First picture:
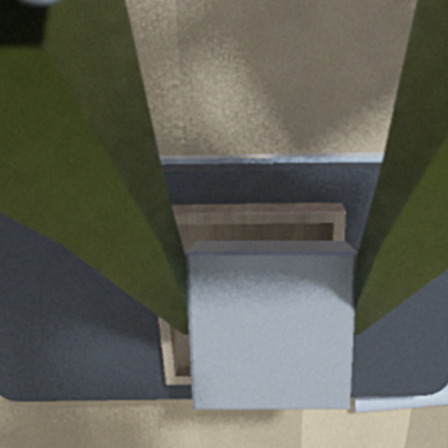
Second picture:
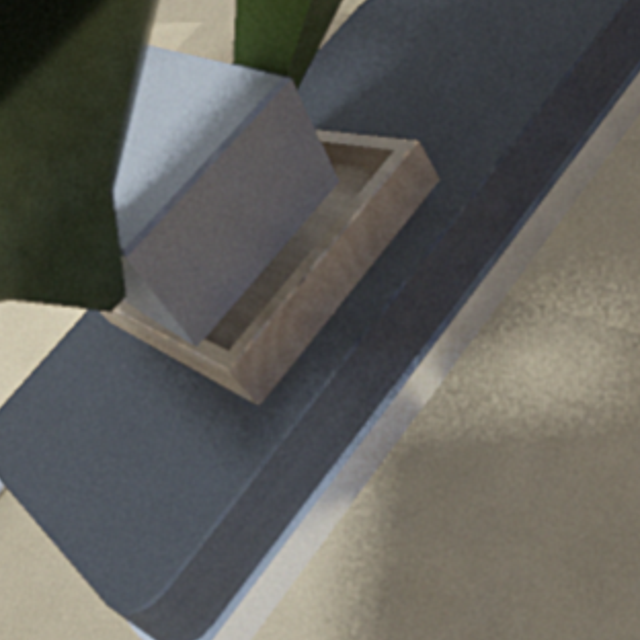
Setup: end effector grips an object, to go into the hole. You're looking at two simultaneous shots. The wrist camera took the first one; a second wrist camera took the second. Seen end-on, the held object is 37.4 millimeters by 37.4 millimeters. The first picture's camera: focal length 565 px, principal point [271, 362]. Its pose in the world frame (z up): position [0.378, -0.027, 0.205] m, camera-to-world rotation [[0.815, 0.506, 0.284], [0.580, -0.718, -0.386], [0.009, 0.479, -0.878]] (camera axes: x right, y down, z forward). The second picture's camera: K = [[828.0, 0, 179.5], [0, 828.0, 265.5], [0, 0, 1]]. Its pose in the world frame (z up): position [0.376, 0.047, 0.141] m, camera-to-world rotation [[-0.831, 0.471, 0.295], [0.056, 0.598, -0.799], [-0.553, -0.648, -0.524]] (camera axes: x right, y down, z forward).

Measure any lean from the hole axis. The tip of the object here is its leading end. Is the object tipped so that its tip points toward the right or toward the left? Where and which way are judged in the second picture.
Its tip points toward the left.
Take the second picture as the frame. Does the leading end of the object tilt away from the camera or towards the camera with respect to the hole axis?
Away
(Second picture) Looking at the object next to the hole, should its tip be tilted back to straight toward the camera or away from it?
Its tip should be tilted back toward the camera.
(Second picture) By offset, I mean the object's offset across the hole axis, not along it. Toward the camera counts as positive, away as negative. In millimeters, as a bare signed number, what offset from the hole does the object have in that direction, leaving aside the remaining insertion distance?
2.4
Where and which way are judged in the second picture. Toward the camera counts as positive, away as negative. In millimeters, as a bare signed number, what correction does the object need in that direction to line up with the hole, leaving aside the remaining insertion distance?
-2.4
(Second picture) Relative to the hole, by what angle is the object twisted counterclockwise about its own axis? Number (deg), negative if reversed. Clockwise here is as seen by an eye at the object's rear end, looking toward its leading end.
-1
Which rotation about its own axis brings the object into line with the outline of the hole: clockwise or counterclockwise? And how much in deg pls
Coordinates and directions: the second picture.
1° counterclockwise
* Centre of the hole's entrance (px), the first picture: [249, 305]
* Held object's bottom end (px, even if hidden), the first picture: [271, 310]
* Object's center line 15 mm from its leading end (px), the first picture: [271, 324]
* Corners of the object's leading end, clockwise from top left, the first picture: [202, 243], [340, 243], [335, 373], [207, 373]
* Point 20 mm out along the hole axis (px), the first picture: [246, 336]
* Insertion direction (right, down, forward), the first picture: [-0.01, -0.48, 0.88]
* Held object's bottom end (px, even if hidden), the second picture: [199, 230]
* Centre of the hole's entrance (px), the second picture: [233, 224]
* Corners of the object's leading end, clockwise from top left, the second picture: [200, 140], [334, 187], [198, 344], [79, 269]
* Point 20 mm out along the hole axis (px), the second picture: [174, 146]
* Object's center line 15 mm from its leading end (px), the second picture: [162, 174]
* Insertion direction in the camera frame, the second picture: [0.55, 0.65, 0.52]
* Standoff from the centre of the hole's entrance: 4.8 mm
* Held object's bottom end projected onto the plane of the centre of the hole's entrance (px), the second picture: [213, 248]
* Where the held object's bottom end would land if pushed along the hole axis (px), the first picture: [271, 303]
